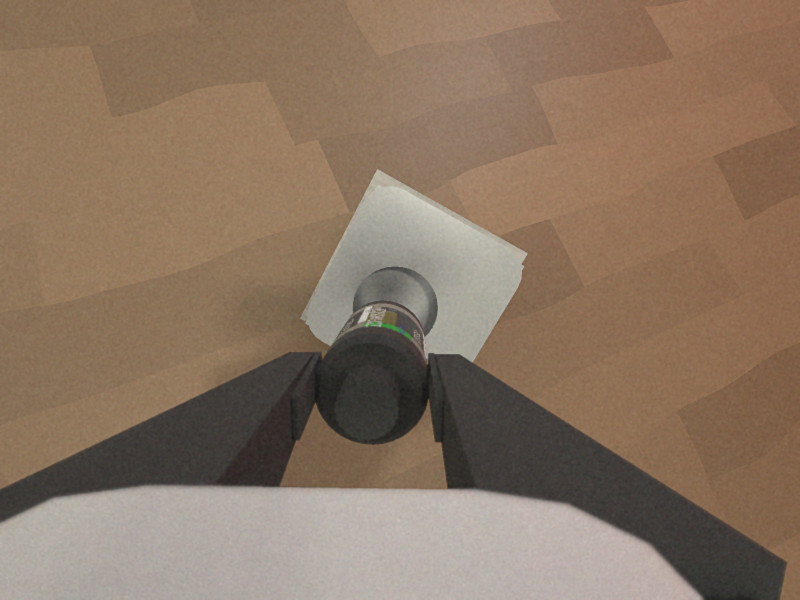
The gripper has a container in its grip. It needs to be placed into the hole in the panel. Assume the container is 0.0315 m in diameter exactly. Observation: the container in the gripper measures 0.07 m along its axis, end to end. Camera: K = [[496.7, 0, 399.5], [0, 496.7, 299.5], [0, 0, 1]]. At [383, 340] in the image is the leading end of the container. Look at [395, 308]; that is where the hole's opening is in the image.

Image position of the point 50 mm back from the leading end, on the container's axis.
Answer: [373, 383]
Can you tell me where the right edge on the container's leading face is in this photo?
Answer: [419, 340]
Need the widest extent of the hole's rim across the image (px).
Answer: 85 px
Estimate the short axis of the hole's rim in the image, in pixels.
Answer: 82 px
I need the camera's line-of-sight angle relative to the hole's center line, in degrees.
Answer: 13°
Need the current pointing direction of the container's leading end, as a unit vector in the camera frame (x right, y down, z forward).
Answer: [0.03, -0.16, 0.99]
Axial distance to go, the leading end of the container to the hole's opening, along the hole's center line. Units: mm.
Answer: Can't tell exactly when looking along the axis: about 28 to 52 mm. A side view would help.
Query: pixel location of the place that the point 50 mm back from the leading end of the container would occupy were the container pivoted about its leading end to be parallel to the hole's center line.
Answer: [378, 390]
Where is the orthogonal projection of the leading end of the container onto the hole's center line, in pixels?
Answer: [394, 332]
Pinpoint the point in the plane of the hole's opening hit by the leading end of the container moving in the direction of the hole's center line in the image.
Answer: [386, 315]
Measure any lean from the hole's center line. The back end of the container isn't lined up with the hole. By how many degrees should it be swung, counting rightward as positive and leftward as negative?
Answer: +2°
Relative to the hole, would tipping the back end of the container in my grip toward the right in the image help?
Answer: Yes
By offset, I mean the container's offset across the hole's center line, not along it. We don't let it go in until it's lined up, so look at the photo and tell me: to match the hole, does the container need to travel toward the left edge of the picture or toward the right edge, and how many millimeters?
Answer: Toward the right edge, 4.0 mm
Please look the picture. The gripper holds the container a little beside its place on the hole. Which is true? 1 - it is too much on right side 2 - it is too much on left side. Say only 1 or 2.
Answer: 2
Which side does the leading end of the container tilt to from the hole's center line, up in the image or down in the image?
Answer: Down
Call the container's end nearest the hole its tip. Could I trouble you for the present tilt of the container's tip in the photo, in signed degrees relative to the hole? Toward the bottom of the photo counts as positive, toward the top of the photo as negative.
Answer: +2°
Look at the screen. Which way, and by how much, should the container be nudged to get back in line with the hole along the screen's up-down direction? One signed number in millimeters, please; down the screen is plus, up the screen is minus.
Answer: -3.0 mm
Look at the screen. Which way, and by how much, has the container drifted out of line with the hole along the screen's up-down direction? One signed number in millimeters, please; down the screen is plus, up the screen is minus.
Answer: +3.0 mm
